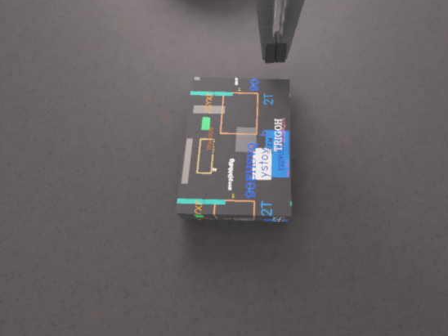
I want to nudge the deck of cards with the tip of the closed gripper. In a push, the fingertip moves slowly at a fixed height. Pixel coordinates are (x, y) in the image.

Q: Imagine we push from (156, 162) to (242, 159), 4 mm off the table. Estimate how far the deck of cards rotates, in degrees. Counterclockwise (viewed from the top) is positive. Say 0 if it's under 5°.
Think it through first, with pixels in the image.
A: In the image, it goes mostly right.
The center of mass is at (238, 146).
The push's line passes below the center of mass.
Pushing right, below the center of mass, turns it counterclockwise.
Answer: 19
